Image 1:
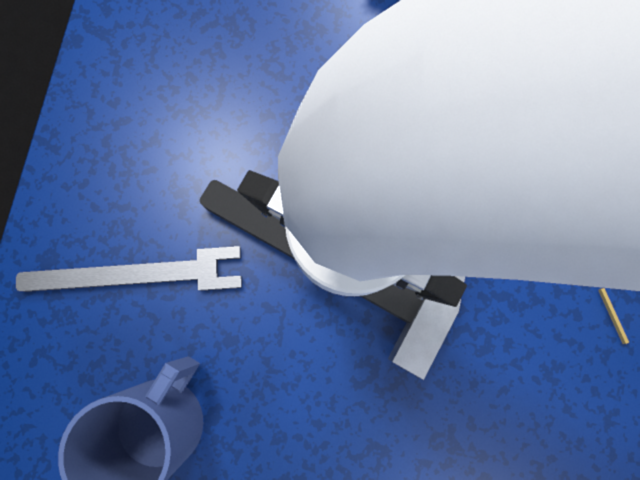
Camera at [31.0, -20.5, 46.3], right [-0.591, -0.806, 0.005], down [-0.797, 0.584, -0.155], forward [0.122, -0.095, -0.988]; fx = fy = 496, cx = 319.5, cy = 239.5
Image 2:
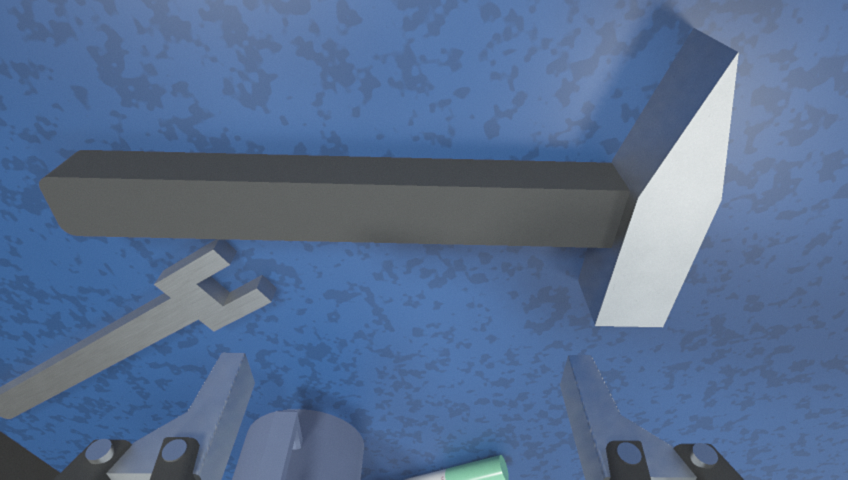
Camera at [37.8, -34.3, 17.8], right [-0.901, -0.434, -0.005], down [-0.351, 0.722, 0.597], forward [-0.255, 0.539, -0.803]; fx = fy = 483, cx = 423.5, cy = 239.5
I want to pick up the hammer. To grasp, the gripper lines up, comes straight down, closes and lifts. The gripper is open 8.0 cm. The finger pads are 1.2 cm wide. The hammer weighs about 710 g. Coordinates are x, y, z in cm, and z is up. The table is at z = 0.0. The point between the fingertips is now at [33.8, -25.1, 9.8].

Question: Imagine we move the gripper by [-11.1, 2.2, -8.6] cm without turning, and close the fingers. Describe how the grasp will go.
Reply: The fingers miss it, and close on air.
